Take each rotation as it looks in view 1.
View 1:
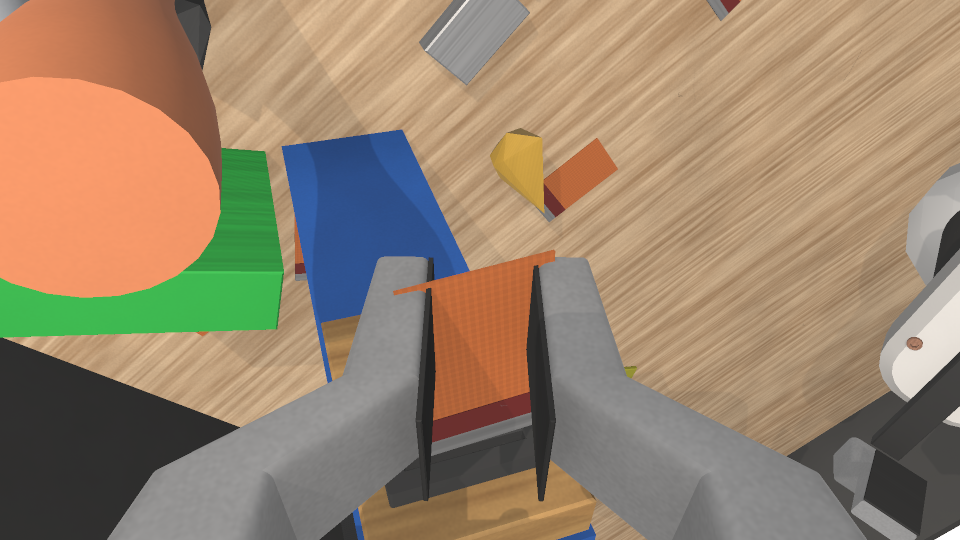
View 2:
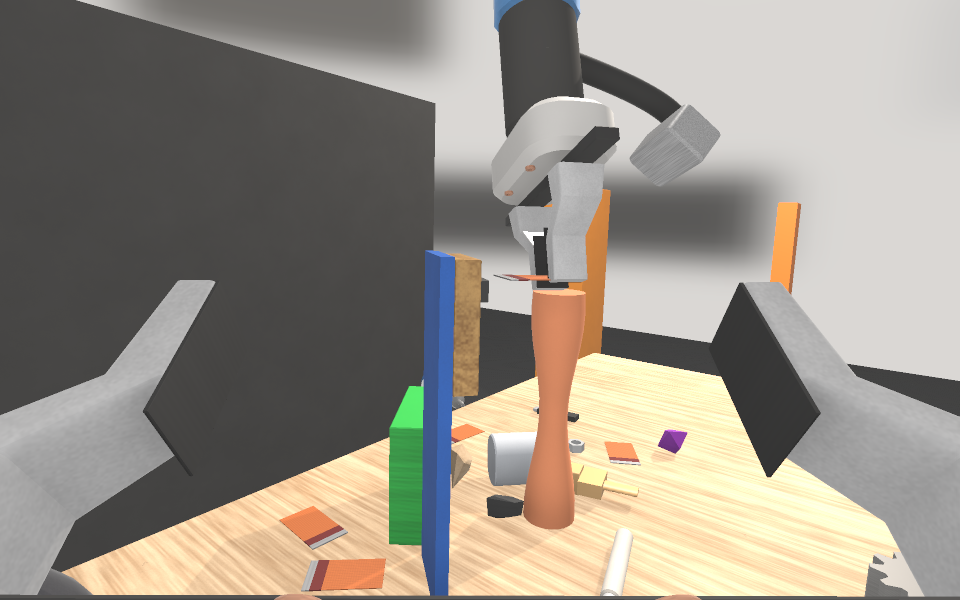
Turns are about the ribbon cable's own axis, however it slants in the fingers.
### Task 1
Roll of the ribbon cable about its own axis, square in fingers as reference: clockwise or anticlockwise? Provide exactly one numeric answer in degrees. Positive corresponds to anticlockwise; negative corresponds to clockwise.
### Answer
18
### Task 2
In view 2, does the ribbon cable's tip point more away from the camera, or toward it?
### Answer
Toward
